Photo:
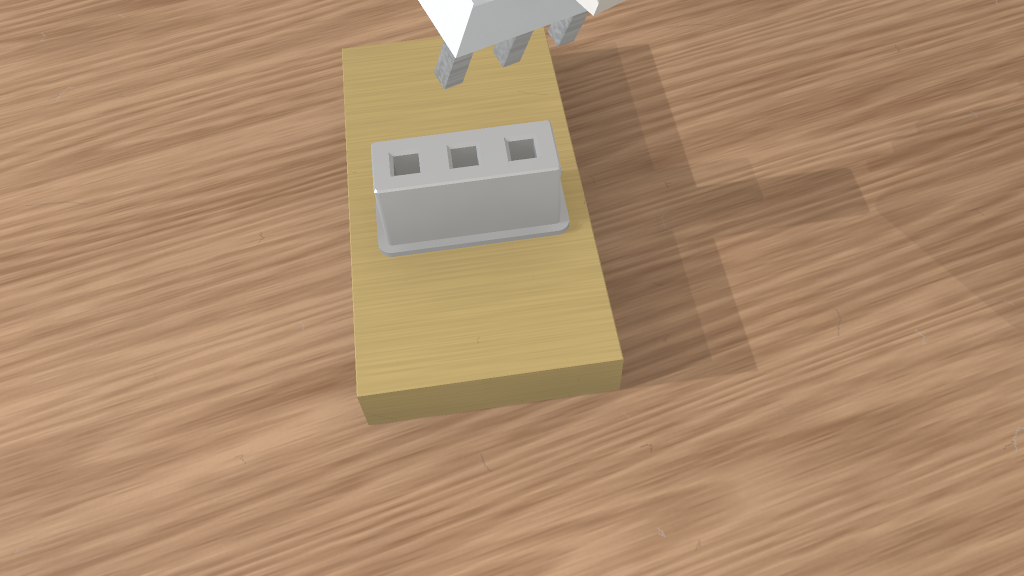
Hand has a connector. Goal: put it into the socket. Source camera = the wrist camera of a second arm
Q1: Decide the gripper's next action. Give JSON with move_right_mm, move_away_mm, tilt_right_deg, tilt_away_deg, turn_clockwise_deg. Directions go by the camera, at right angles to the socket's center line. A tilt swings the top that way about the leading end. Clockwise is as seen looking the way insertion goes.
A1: {"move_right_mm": -9.5, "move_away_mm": 4.0, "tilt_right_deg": -16, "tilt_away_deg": 13, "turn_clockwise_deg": 26}
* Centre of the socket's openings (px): (464, 154)
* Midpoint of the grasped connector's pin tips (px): (506, 56)
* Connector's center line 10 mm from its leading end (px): (521, 19)
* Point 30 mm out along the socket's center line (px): (450, 38)
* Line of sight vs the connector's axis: 39°
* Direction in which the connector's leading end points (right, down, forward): [-0.26, 0.37, 0.89]
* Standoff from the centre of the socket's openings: 28.4 mm
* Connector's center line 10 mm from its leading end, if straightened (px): (503, 9)
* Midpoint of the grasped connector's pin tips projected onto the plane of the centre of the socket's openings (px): (512, 165)
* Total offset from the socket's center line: 10.3 mm
